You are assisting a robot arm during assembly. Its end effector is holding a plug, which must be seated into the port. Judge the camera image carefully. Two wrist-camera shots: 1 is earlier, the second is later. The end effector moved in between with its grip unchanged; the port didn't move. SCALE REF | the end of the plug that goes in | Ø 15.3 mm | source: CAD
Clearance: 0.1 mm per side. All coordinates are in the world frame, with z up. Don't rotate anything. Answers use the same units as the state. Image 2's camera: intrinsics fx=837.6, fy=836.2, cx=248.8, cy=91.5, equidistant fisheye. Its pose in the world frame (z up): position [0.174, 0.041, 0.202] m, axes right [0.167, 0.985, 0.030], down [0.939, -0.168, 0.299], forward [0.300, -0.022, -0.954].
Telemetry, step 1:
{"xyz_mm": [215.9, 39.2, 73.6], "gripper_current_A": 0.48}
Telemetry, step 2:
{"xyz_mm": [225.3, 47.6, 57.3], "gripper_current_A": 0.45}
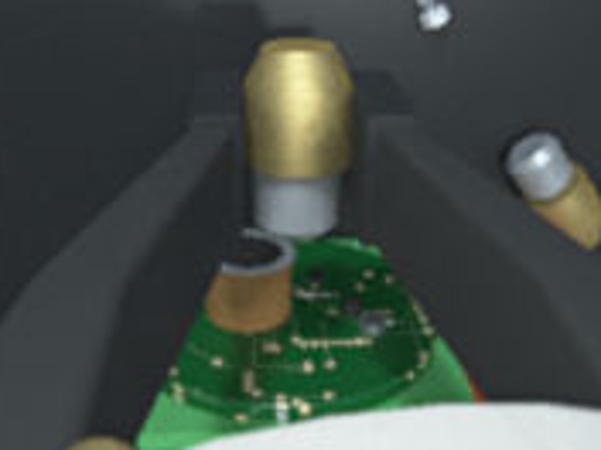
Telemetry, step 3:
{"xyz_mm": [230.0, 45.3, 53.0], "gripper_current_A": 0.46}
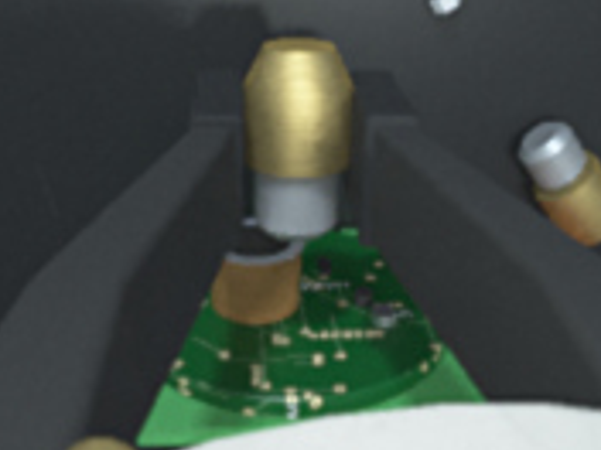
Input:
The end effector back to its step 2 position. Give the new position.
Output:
[225.3, 47.6, 57.3]
